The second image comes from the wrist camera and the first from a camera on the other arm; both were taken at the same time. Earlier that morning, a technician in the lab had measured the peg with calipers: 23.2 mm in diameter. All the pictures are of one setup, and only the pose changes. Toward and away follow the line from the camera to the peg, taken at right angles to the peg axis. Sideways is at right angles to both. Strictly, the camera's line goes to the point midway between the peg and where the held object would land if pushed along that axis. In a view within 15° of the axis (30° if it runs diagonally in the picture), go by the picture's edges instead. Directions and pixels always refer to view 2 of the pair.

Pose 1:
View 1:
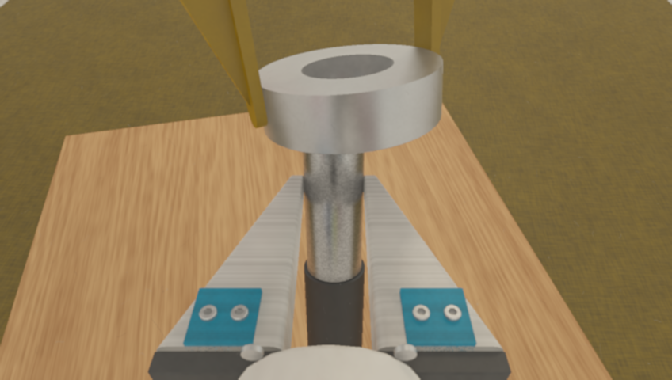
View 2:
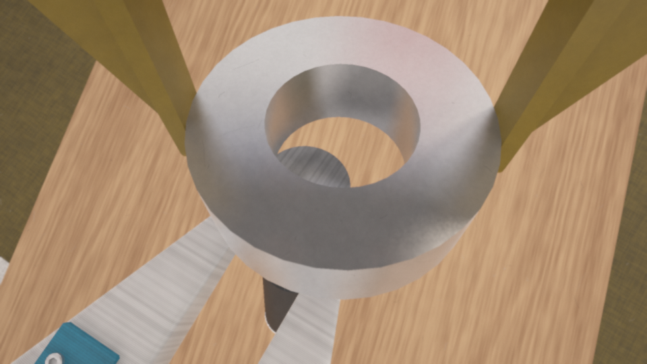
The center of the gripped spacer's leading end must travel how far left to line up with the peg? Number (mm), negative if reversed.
7.5

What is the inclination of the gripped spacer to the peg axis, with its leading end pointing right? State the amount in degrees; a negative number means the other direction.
6

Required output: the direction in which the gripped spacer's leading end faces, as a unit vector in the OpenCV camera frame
[0.00, 0.50, 0.87]

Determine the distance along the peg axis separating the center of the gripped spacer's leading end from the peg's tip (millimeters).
8.1 mm

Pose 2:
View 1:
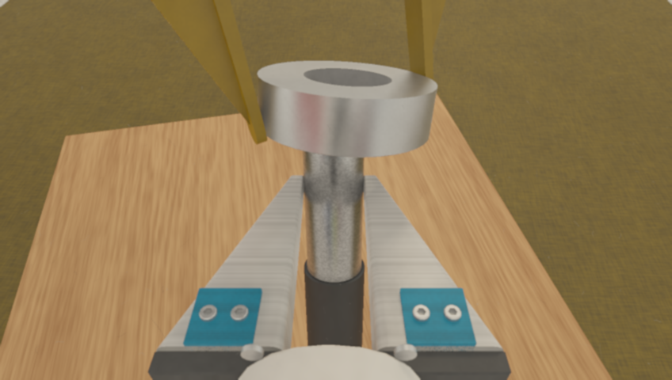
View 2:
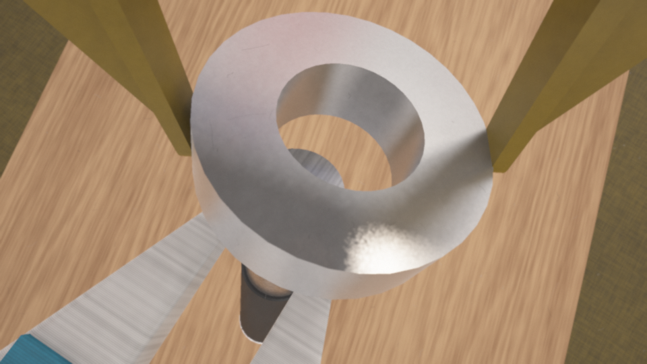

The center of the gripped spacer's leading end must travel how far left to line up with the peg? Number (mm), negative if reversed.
5.9

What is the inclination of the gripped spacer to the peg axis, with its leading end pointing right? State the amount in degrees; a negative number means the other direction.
-4

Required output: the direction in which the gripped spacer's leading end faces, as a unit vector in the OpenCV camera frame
[-0.24, 0.46, 0.85]

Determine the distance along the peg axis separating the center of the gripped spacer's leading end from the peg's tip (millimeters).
3.0 mm

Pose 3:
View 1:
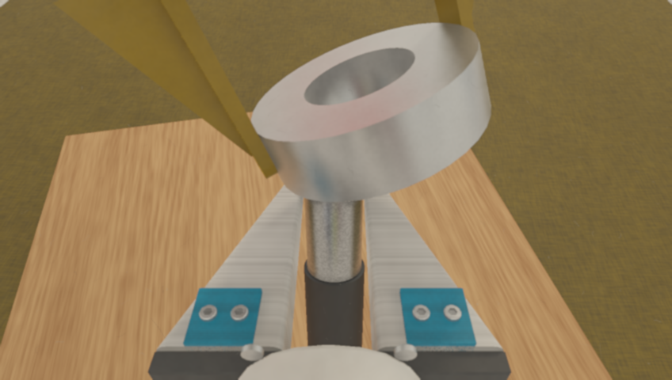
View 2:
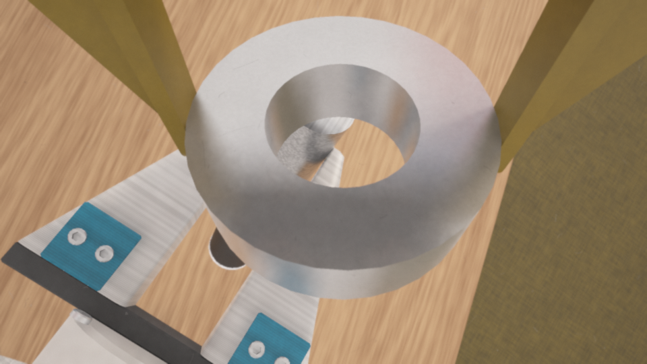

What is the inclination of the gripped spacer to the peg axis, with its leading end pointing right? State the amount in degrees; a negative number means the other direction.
20

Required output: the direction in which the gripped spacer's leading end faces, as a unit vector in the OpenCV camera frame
[0.00, 0.50, 0.87]

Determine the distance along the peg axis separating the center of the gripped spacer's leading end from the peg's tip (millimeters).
13.1 mm

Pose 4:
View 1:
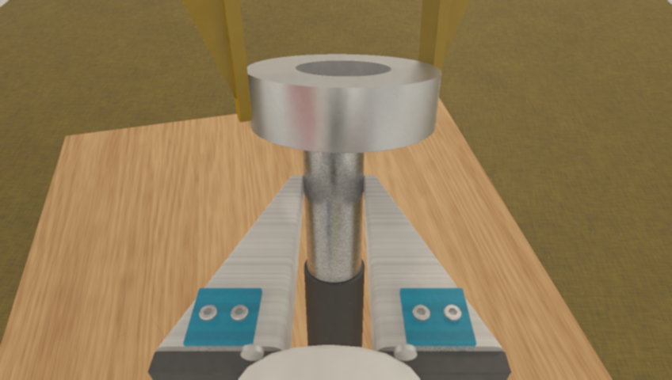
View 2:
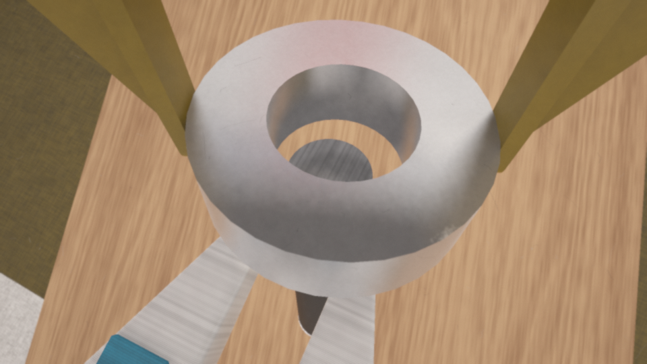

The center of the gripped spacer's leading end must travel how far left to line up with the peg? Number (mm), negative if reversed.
2.1

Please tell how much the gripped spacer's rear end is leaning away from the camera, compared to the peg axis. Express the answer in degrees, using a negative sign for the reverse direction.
2

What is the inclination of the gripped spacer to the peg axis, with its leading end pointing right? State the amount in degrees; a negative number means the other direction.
-1

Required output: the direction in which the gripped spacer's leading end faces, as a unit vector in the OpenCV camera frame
[-0.04, 0.54, 0.84]

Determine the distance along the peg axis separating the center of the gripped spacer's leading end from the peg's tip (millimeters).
8.3 mm
